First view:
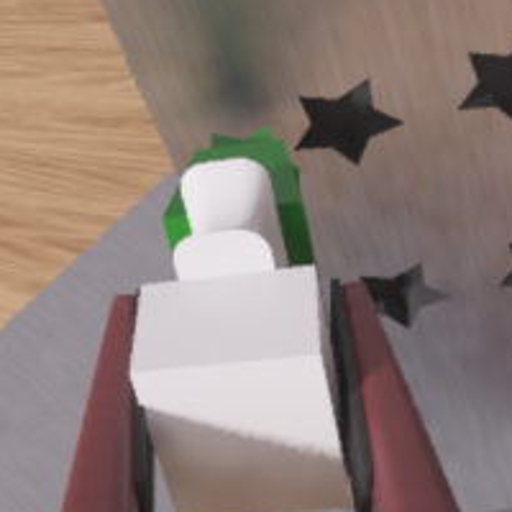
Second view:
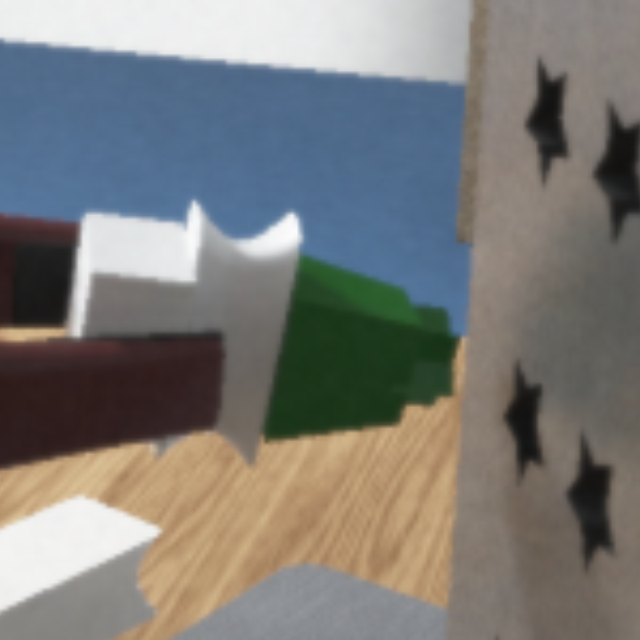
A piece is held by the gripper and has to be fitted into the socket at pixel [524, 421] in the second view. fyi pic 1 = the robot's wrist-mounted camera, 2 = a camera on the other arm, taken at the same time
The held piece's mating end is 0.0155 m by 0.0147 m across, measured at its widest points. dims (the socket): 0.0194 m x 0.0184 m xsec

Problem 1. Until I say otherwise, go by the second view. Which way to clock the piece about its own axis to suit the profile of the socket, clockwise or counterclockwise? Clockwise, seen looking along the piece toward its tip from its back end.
Counterclockwise

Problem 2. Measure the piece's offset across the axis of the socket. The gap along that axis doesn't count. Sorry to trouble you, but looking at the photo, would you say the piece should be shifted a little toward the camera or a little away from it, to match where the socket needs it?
toward

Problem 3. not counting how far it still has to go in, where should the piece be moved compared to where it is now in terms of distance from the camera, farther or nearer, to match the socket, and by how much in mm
nearer, 13.2 mm

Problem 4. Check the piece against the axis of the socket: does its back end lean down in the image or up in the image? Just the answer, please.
Up
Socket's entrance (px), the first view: [344, 123]
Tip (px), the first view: [248, 160]
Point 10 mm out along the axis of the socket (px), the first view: [353, 164]
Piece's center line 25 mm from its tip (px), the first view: [247, 263]
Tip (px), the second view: [446, 360]
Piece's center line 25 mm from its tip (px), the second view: [286, 343]
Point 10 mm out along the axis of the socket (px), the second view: [459, 425]
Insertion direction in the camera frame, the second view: [0.96, -0.01, 0.28]
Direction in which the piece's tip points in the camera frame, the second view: [0.95, 0.13, 0.27]
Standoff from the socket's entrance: 7.6 mm
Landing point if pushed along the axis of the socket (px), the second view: [493, 358]
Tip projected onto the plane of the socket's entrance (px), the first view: [245, 130]
